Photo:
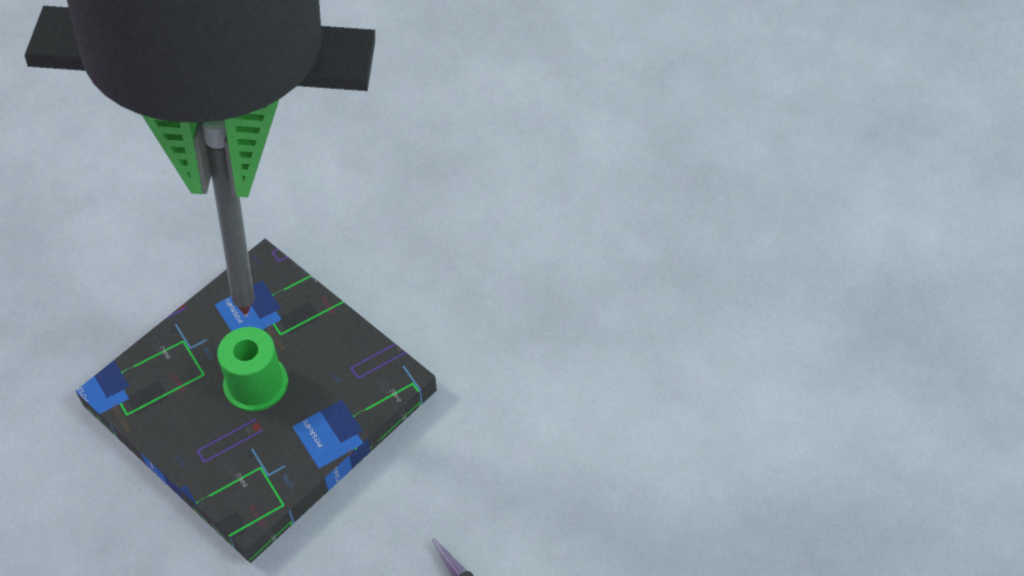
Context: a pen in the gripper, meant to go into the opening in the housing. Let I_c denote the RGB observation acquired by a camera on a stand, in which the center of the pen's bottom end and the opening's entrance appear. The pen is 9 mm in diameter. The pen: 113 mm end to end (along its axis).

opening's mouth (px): (245, 350)
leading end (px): (246, 316)
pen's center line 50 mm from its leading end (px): (233, 236)
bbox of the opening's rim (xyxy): [233, 339, 258, 361]
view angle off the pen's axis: 37°
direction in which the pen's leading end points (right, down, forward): [-0.05, 0.61, 0.79]
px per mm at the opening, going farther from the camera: 2.0
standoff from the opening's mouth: 25.3 mm
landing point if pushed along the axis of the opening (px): (255, 348)

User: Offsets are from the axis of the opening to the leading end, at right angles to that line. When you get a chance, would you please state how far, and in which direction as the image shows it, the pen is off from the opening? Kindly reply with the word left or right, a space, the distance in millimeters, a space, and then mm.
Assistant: right 4.1 mm

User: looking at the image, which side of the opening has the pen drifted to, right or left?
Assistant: right

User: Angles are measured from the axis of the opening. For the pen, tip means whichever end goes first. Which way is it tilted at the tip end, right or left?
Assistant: left

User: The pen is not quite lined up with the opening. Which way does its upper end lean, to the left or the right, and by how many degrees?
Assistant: To the right, 5°

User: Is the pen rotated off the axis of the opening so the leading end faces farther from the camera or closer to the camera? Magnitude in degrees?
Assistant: closer, 3°

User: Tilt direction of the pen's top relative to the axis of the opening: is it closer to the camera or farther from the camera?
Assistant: farther
